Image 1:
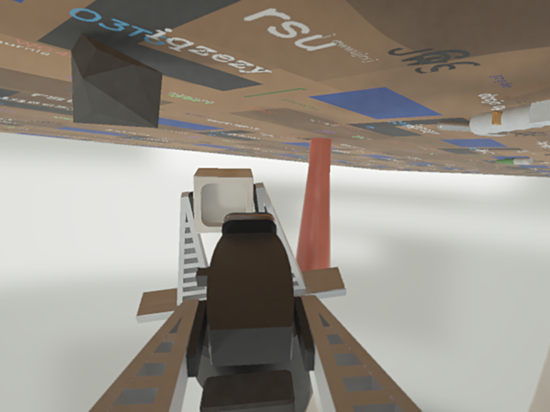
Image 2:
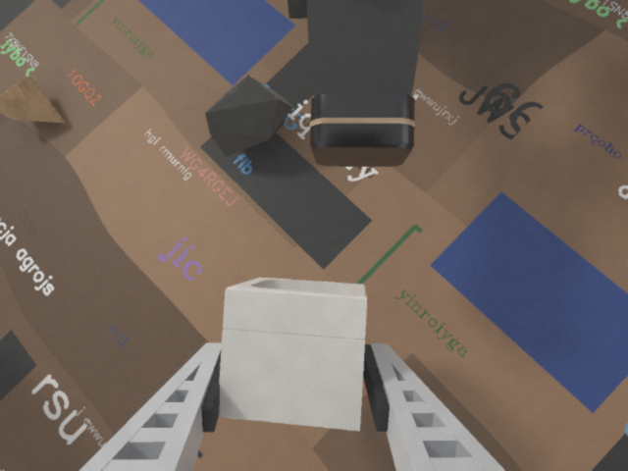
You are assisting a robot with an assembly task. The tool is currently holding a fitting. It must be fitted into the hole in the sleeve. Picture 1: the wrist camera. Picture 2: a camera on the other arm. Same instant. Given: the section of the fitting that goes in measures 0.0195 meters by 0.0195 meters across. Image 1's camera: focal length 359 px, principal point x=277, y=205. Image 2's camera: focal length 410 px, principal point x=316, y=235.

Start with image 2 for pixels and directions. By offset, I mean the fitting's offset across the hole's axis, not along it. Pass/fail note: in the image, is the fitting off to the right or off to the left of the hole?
Off to the right

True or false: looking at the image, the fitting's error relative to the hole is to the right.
True

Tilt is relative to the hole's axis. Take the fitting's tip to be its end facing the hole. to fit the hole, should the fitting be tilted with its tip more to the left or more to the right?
left

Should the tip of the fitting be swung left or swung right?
It should be swung left.

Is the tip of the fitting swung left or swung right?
It's swung right.

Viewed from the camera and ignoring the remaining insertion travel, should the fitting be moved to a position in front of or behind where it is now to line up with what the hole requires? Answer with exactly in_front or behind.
behind
